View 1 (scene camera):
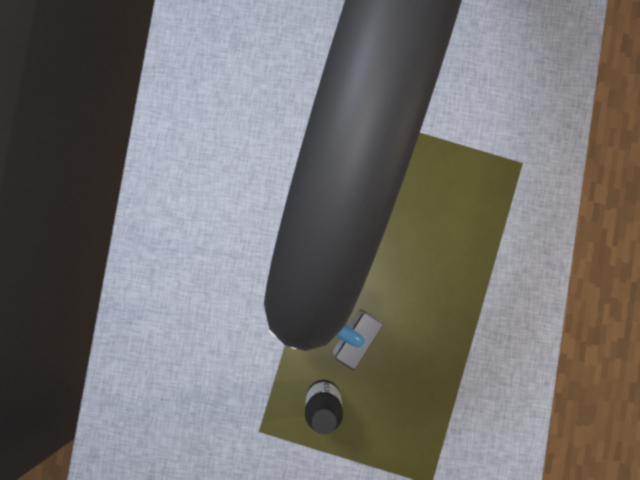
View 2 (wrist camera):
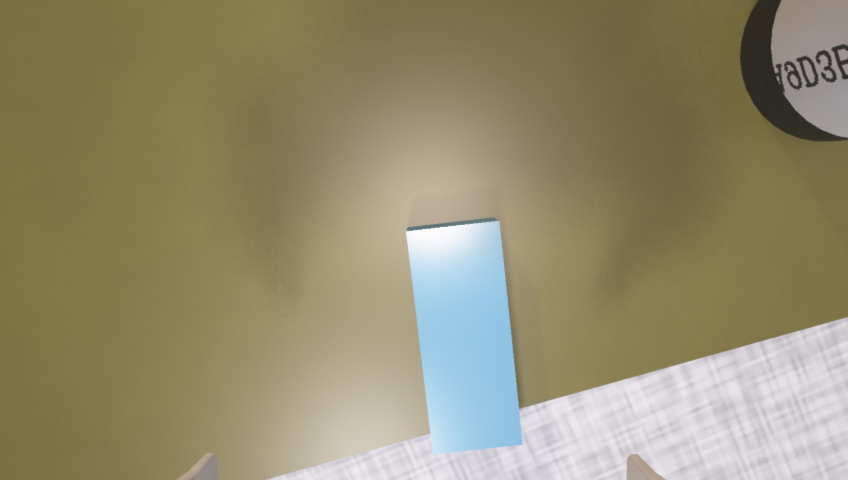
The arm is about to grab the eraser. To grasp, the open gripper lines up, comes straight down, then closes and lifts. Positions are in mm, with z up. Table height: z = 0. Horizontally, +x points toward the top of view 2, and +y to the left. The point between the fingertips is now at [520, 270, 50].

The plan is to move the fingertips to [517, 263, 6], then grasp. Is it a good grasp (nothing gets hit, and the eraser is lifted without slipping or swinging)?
Yes.
